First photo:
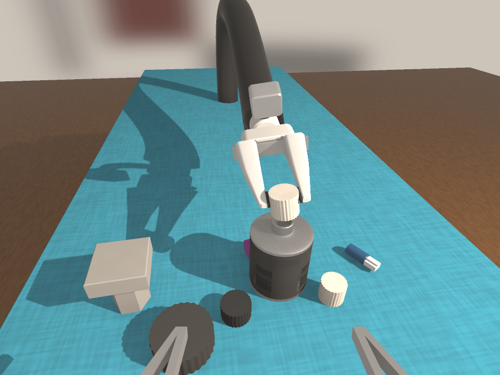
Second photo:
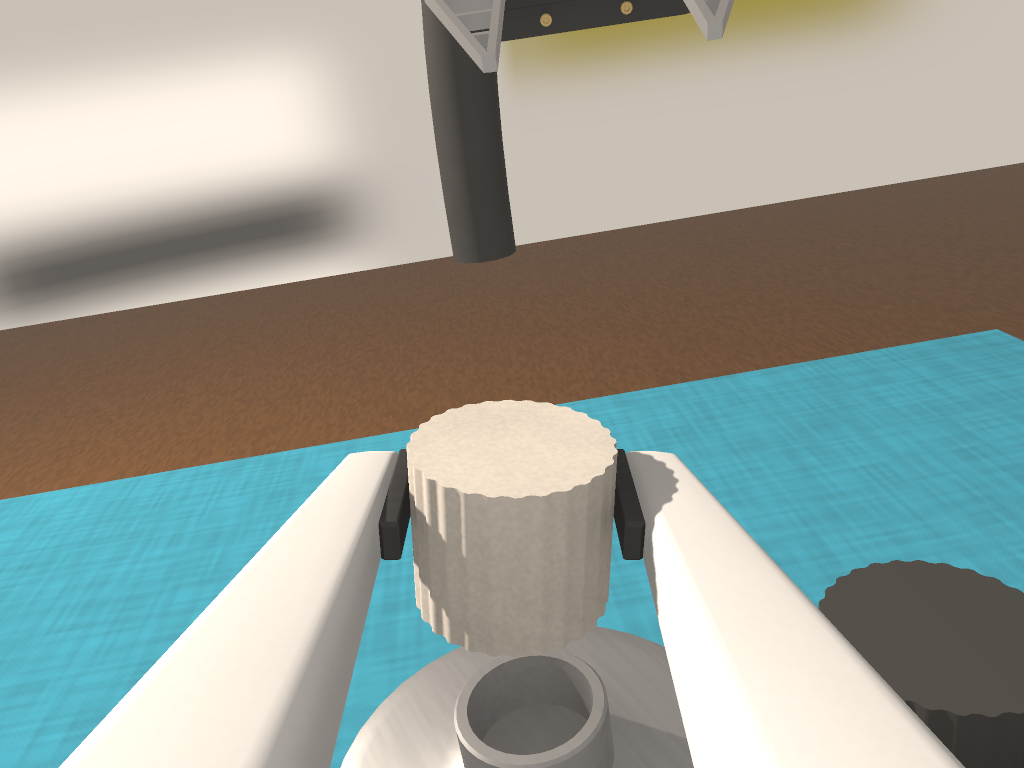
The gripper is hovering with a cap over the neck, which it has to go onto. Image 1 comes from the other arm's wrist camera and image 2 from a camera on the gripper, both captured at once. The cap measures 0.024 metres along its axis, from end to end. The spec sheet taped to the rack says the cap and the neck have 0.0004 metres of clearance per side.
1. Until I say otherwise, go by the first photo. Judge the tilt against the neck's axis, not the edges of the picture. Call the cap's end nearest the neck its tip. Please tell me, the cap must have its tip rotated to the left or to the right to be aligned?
To the left.
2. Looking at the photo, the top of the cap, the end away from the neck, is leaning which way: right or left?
left
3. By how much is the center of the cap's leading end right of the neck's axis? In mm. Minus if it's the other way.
1.6
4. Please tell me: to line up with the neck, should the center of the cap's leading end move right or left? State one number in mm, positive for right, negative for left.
-1.6
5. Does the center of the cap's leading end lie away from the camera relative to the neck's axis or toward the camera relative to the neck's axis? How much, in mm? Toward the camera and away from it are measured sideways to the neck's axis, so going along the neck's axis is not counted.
5.6 mm toward
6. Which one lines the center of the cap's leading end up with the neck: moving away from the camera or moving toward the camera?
away
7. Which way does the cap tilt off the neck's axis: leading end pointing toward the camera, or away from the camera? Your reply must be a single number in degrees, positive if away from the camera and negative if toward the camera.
1.4
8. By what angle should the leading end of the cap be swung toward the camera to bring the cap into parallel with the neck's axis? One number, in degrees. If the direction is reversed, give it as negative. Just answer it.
1.4
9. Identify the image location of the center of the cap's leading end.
[285, 211]
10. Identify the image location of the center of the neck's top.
[282, 220]
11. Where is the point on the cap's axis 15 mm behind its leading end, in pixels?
[283, 199]
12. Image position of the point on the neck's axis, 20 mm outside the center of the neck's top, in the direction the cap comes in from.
[284, 204]
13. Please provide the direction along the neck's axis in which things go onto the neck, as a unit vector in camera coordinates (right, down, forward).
[-0.01, 0.83, 0.56]
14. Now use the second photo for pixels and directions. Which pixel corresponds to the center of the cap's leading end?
[511, 588]
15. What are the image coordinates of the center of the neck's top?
[529, 701]
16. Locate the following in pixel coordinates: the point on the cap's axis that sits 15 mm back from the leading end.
[511, 499]
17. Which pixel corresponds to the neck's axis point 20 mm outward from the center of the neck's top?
[510, 590]
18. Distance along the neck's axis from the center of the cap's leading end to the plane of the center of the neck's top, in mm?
15.8 mm
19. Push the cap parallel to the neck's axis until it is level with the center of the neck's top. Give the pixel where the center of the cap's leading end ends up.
[526, 672]
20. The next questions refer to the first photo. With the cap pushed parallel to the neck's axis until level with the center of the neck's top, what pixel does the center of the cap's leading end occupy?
[283, 224]
